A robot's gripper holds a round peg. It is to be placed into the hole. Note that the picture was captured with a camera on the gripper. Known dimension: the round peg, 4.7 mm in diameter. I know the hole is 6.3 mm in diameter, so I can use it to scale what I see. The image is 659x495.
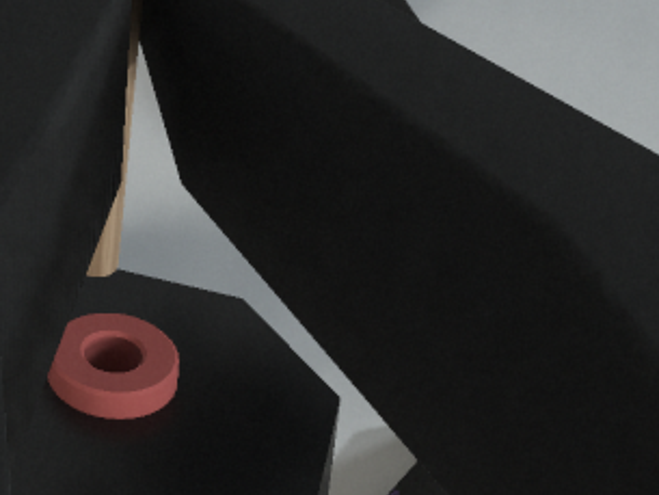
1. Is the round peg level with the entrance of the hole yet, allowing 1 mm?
No
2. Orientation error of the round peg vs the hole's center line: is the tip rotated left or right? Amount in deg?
1° left
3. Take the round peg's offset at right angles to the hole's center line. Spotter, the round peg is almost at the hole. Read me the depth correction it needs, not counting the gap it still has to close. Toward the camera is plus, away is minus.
-3 mm
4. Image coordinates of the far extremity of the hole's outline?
(114, 332)
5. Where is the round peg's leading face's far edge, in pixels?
(96, 245)
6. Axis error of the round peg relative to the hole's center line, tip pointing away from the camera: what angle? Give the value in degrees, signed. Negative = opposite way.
8
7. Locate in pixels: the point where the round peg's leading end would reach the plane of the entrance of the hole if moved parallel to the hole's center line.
(90, 366)
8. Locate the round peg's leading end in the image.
(95, 260)
